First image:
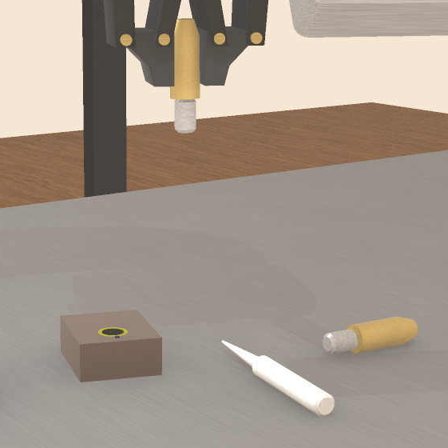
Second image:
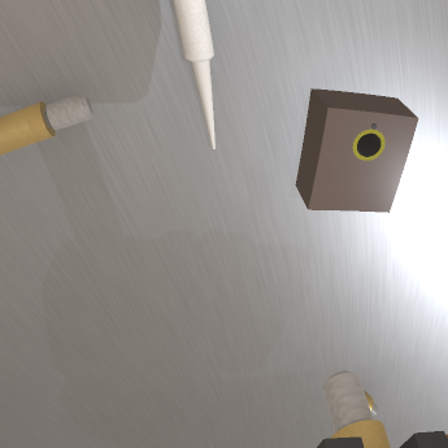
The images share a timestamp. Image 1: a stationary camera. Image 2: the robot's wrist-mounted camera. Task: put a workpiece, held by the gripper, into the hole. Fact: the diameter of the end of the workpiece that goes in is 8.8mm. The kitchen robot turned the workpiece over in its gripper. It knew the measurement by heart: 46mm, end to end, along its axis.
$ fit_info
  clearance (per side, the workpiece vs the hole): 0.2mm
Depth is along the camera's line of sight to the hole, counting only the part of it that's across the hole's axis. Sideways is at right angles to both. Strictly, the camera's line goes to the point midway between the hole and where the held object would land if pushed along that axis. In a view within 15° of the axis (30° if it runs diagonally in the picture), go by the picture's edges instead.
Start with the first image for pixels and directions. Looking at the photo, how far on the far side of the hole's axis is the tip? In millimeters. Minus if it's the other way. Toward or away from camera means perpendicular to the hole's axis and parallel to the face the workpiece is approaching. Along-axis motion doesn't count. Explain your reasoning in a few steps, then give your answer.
The first image: tip at [185, 131], hole at [112, 331]
The second image: tip at [339, 378], hole at [369, 145]
Let g be the gap along the axis, d the offset away from the first image's camera, and s the offset to the right in the first image
s ≈ 29.6 mm
In the first image it looks 81.6 mm out along the axis: 0.95 g + 0.31 d - 0.01 s = 81.6
In the second image it looks -35.1 mm across the axis (right is positive): -0.9 d - 0.44 s = -35.1
Solving: g = 78.2 mm, d = 24.5 mm
Answer: +24.5
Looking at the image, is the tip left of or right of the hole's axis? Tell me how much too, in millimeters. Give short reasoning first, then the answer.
Tip at [185, 131], hole at [112, 331]
Gap along the axis ≈ 78.1 mm
Pushed straight in, it lands at [183, 314]
Its miss has a component of 71.1 px right
Scale that way ≈ 2.4 px/mm
Offset = 71.1 / 2.4 = 29.6 mm
Answer: Right, 29.6 mm
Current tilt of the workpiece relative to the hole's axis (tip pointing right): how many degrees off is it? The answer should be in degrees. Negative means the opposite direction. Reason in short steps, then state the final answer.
Tip at [185, 131]
30 mm back along its center line: [184, 58]
If it were straight, that would be at [186, 58]
The difference has a component of 1.5 px left
At about 2.47 px/mm, that's 1.5 / 2.47 = 0.6 mm
Its tail end leans asin(0.6 / 30) = 1° that way, so its tip points right
Answer: +1
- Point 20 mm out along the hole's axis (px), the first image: [112, 284]
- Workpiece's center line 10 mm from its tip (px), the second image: [351, 417]
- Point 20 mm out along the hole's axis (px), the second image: [395, 178]
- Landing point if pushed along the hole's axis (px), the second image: [264, 181]
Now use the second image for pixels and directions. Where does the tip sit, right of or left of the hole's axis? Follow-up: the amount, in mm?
Left, 37.3 mm
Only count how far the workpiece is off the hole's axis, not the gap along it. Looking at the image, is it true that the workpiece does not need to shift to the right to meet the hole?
No
